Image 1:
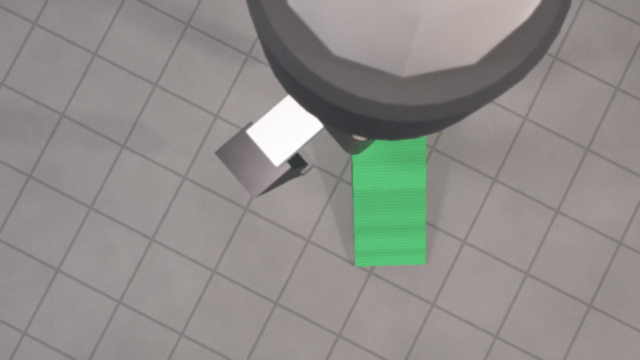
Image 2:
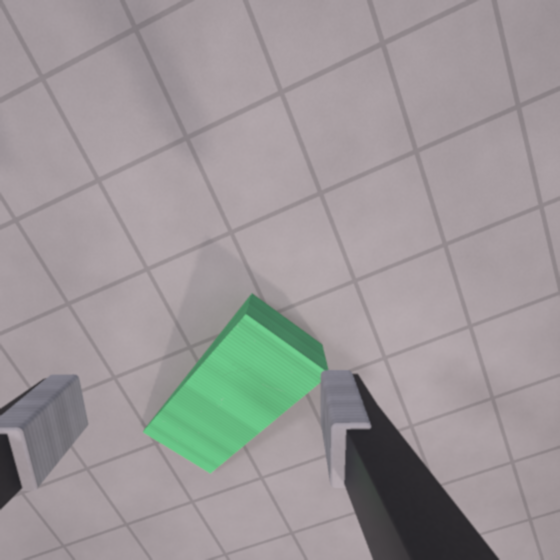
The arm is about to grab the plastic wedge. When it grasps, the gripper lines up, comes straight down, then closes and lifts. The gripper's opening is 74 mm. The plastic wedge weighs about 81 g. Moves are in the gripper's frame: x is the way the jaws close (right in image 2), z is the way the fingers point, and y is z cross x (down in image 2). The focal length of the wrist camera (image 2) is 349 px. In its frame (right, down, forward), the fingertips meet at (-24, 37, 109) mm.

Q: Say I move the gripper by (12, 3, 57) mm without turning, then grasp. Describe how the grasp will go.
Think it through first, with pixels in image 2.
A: Open fingertips: (177, 333) and (334, 330)
Their height above the table: 24 mm
Way in: clear.
The fingers overlap it by 7 mm from their tips.
They meet a corner or a slope.
That's too steep for friction to hold.
Answer: It slips out of the fingers as they lift.
